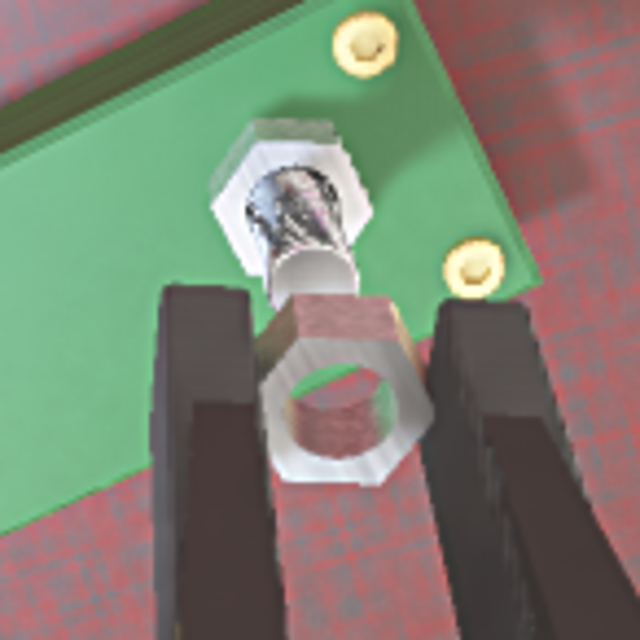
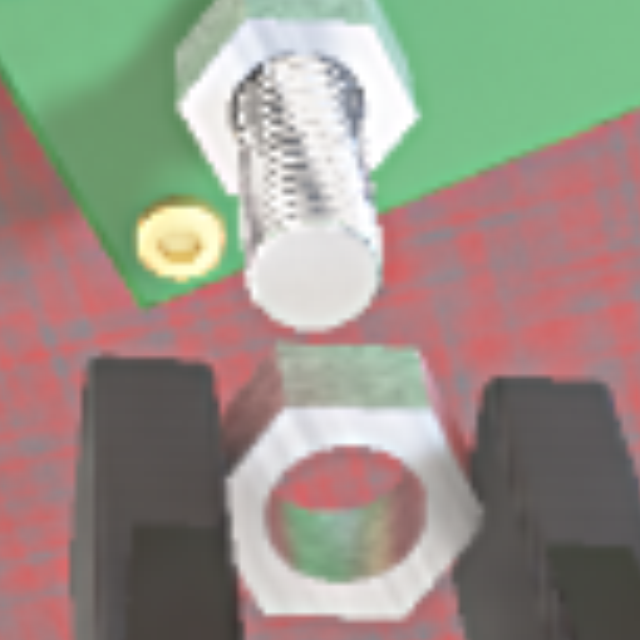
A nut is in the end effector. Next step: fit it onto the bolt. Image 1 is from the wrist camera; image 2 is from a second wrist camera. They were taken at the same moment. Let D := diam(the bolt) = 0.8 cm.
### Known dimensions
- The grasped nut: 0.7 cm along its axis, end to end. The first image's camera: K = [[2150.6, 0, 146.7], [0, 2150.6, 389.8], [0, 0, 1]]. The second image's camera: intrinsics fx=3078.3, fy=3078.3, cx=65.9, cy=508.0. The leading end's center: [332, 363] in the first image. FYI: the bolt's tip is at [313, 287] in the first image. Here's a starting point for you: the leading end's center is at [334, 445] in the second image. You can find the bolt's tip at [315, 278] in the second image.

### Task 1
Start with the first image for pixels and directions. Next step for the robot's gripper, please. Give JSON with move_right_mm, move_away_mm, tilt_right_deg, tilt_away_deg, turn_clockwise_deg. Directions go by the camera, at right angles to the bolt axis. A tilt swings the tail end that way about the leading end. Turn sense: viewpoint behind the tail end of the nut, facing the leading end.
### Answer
{"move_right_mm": 0.1, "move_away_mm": 0.2, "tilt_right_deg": 3, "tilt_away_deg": -6, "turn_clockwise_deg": 0}
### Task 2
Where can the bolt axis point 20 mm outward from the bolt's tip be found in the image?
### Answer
[341, 393]
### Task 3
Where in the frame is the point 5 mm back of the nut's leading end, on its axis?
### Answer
[338, 399]
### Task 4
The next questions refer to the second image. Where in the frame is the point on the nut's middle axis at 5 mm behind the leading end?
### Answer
[342, 496]
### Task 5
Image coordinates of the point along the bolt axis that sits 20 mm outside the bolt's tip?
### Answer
[338, 501]
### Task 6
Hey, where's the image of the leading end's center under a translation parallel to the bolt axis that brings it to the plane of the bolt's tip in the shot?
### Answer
[316, 281]
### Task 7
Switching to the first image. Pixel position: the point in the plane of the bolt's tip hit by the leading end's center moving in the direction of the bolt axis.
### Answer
[311, 285]
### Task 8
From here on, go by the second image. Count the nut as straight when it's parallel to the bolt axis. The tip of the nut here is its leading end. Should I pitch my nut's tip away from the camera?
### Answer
No.
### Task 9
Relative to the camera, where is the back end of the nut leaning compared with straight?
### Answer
Toward the camera
